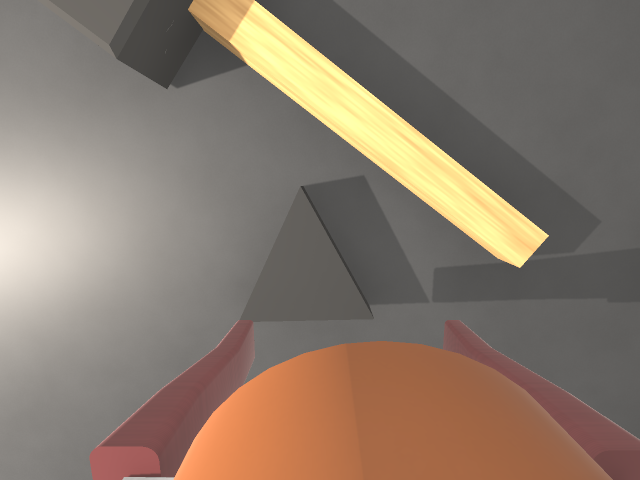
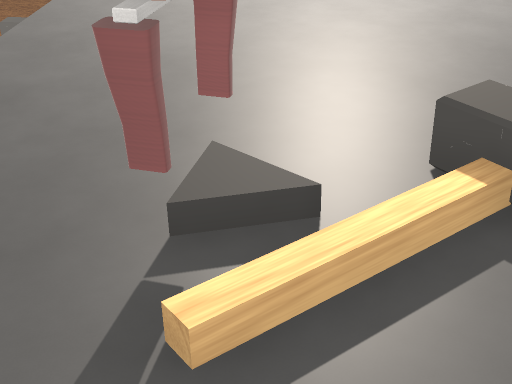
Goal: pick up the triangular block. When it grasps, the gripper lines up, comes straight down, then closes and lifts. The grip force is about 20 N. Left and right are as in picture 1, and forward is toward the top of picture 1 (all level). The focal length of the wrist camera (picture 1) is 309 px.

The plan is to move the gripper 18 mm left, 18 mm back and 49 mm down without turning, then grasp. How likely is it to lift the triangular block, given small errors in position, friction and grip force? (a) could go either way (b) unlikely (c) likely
b
